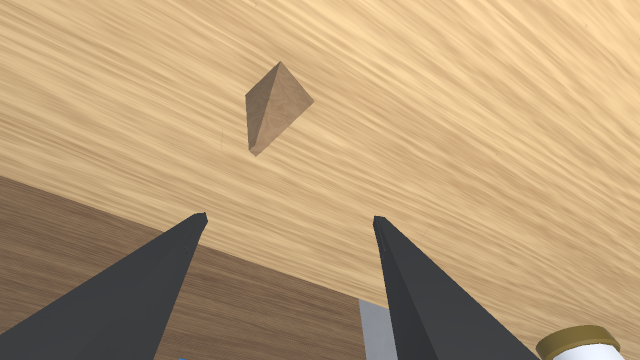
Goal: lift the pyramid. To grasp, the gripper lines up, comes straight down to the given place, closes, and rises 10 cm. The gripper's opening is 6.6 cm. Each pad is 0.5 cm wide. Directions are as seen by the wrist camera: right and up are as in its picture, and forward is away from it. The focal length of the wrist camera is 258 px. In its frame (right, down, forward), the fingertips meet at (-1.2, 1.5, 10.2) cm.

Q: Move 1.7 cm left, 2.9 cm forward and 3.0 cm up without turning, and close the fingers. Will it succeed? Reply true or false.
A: false

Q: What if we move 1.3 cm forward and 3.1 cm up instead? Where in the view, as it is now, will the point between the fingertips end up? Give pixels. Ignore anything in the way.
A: (293, 143)

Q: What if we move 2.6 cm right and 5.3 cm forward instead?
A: (342, 205)

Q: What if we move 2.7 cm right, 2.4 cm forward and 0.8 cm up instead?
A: (351, 195)

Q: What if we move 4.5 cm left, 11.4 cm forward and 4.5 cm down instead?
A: (252, 251)

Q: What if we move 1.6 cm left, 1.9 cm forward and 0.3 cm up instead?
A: (262, 205)

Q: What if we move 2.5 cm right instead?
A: (354, 218)

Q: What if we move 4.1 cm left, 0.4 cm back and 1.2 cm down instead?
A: (181, 251)
